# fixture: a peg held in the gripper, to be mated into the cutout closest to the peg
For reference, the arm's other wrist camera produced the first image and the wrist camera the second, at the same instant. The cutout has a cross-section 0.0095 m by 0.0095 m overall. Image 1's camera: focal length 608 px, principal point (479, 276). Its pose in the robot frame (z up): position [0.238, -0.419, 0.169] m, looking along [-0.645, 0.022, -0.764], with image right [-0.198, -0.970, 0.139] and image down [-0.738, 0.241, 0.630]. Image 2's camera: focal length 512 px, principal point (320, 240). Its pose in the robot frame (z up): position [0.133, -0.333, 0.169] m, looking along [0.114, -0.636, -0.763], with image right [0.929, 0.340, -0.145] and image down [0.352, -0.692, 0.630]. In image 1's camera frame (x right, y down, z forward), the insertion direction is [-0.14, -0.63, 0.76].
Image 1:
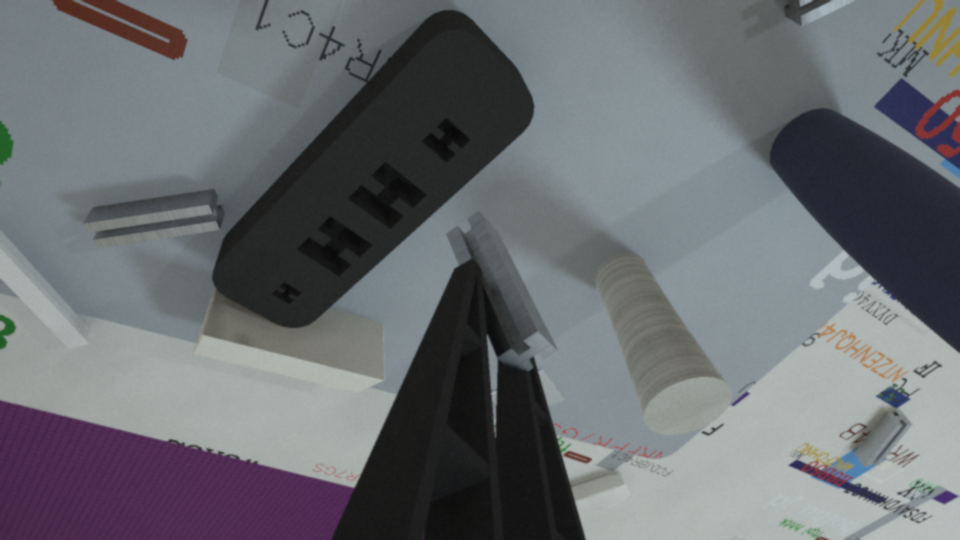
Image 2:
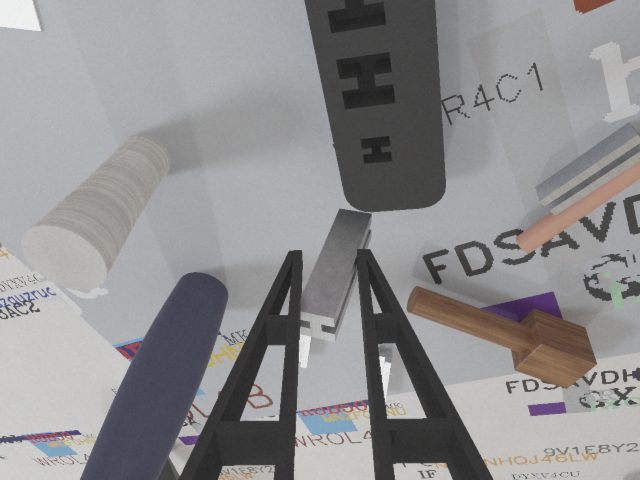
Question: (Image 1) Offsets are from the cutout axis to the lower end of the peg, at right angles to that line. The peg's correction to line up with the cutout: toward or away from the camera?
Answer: Toward

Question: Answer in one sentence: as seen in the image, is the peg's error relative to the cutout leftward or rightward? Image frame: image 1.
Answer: Its error is rightward.

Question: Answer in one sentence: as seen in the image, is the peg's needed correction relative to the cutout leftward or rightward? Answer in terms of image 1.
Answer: Its needed correction is leftward.

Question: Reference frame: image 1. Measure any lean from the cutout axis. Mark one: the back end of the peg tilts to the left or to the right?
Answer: right

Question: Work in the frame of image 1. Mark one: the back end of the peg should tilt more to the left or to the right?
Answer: left

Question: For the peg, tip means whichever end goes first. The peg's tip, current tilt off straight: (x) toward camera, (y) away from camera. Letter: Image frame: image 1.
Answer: x

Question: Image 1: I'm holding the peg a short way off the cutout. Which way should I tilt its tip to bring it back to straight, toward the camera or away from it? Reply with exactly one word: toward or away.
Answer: away

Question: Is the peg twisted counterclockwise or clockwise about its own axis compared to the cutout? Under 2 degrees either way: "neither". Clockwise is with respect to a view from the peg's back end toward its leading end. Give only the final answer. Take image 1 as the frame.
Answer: clockwise

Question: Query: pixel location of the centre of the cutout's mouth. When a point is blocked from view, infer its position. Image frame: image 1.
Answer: (446, 140)

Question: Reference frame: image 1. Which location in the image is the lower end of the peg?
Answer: (472, 233)

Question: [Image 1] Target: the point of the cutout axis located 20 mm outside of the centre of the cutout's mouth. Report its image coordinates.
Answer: (454, 177)

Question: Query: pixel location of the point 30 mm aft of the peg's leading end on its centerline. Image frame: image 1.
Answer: (517, 330)

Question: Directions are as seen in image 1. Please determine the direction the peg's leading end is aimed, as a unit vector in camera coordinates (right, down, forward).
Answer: [-0.29, -0.67, 0.68]

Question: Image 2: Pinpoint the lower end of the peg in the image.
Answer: (355, 223)

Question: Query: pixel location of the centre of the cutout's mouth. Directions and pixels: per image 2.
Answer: (376, 150)

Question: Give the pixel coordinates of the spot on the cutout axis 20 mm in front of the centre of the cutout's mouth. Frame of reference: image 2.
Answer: (372, 183)

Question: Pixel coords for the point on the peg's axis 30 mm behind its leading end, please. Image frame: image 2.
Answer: (323, 306)

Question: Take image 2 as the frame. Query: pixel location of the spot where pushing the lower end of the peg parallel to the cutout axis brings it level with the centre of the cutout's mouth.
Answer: (366, 150)

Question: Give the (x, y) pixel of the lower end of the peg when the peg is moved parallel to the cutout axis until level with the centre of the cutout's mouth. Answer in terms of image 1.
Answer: (453, 149)
